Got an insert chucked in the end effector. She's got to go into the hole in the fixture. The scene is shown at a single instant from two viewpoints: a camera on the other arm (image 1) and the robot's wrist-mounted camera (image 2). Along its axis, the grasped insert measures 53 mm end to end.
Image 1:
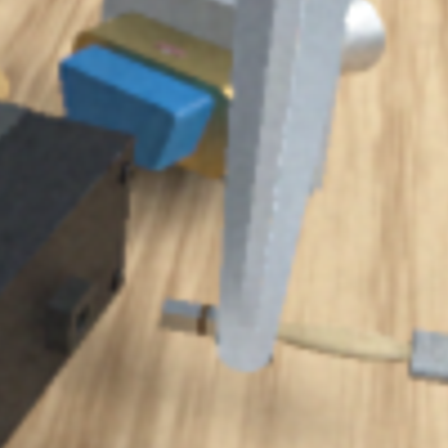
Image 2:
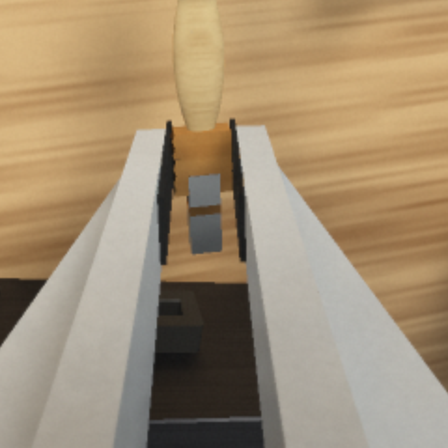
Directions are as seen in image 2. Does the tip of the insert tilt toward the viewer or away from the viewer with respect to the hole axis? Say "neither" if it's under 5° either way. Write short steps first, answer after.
If it were straight, the insert would be seen about 62° from end-on
It's seen about 59° from end-on
Its rear end leans 62 - 59 = 3° toward the viewer, so its tip points away from the viewer
So: neither
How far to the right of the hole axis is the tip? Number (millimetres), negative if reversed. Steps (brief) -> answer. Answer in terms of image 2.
Tip at (205, 247), hole at (166, 307)
Gap along the axis ≈ 15.5 mm
Pushed straight in, it lands at (190, 337)
Its miss has a component of 29.2 px to the right
Scale that way ≈ 6.11 px/mm
Offset = 29.2 / 6.11 = 4.8 mm
So: 4.8
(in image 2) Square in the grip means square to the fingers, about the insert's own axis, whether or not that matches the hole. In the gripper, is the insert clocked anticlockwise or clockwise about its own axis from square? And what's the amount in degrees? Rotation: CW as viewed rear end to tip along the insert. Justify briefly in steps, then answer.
Across its tip, its midline runs from (190, 249) to (220, 245)
Square in the fingers, that would run from (189, 247) to (220, 246)
So it's rolled about 8° anticlockwise
So: anticlockwise, 8°
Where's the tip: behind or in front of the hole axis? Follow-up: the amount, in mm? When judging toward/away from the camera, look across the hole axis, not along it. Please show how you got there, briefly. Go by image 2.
Image 2: tip at (205, 247), hole at (166, 307)
Image 1: tip at (162, 313), hole at (82, 319)
Let g be the gap along the axis, d the offset away from image 2's camera, and s the offset to the right in image 2
s ≈ 4.8 mm
In image 2 it looks 9.3 mm out along the axis: 0.84 g + 0.54 d - 0.01 s = 9.3
In image 1 it looks -4.8 mm across the axis (down is positive): 0.93 d + 0.36 s = -4.8
Solving: g = 15.6 mm, d = -7.0 mm
So: in front, 7.0 mm
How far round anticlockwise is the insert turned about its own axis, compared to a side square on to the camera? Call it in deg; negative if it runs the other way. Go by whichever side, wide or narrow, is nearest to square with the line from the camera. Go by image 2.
7
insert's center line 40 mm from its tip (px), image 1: (400, 351)
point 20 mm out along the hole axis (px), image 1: (187, 349)
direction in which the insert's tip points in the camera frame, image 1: [-0.96, -0.15, 0.23]
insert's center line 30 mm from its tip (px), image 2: (198, 61)
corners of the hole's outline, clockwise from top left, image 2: (148, 299), (179, 300), (183, 314), (151, 314)
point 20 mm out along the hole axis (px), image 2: (183, 196)
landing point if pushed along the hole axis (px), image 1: (79, 289)
